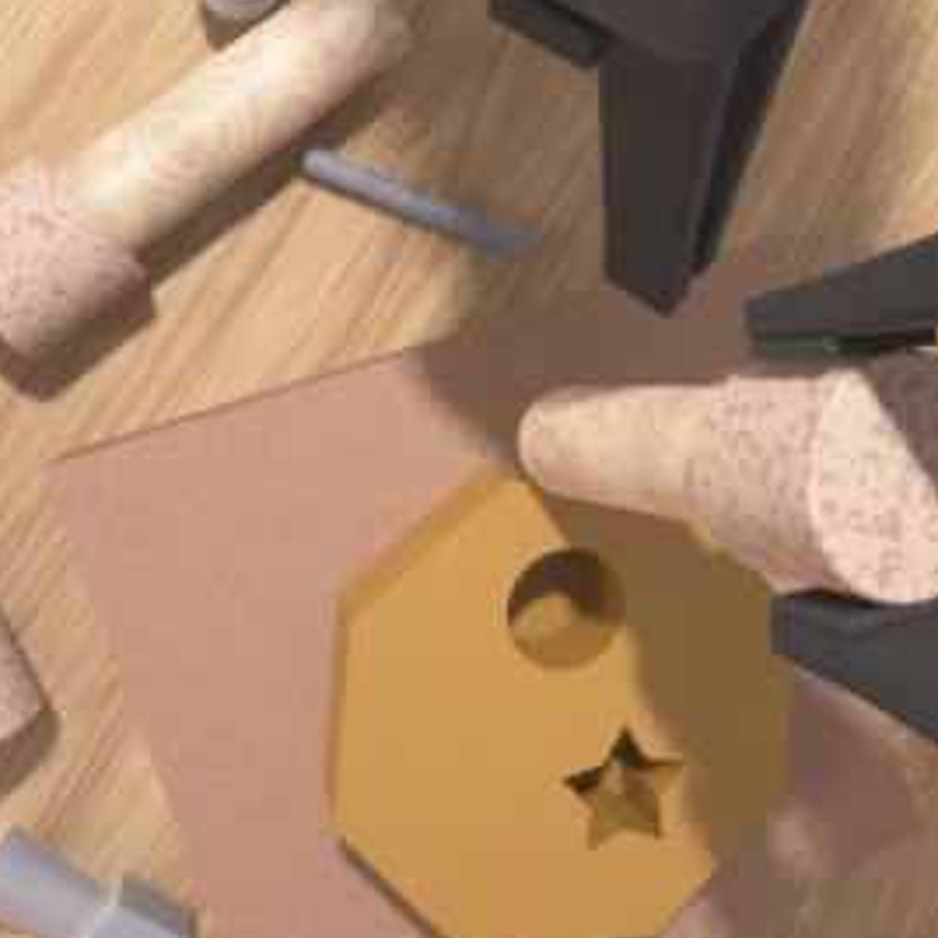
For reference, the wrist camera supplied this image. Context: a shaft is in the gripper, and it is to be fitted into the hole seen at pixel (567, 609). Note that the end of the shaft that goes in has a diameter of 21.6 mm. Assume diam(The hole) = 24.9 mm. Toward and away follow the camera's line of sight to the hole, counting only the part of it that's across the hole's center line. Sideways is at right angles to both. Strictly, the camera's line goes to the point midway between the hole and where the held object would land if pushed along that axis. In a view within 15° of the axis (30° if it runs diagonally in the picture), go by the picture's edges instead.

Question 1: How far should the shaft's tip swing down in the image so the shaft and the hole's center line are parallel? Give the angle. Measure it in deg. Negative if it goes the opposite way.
-6
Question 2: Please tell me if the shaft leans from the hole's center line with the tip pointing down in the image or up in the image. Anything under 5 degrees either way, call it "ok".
down
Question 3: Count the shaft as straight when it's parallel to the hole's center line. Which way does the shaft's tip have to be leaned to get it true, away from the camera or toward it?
Away
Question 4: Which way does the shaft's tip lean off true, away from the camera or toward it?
Toward
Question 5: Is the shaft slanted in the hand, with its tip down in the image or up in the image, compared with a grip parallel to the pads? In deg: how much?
0 degrees
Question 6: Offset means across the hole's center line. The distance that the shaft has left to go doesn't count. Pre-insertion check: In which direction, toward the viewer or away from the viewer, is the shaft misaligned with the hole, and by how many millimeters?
Toward the viewer, 19 mm
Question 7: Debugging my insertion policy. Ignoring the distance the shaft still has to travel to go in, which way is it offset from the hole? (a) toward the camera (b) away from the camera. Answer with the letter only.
a
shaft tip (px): (570, 440)
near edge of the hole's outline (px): (515, 581)
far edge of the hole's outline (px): (616, 636)
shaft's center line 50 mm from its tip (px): (697, 454)
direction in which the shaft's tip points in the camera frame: [-0.51, 0.01, 0.86]
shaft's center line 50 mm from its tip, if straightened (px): (657, 468)
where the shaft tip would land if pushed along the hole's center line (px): (564, 439)
